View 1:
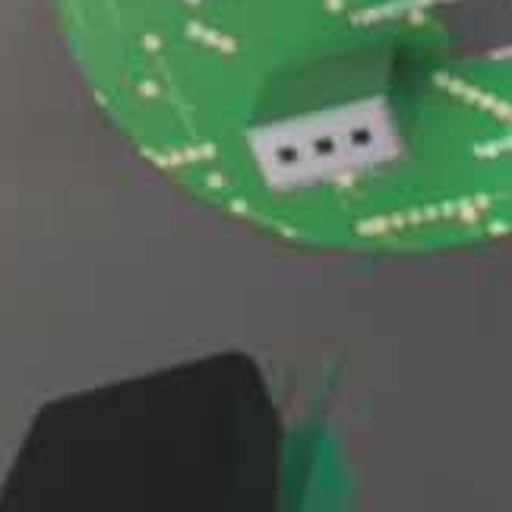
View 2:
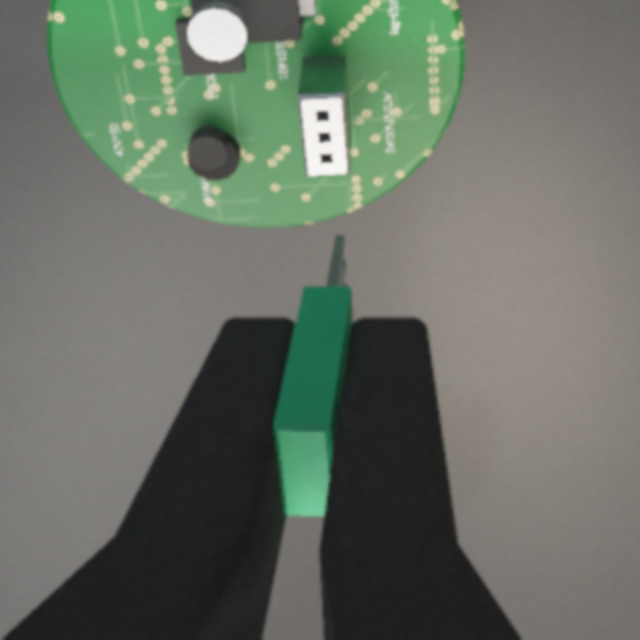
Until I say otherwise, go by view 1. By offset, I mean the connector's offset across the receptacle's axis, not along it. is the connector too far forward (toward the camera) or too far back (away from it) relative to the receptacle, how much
too far back, 2 mm
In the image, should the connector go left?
Yes
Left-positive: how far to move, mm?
1 mm
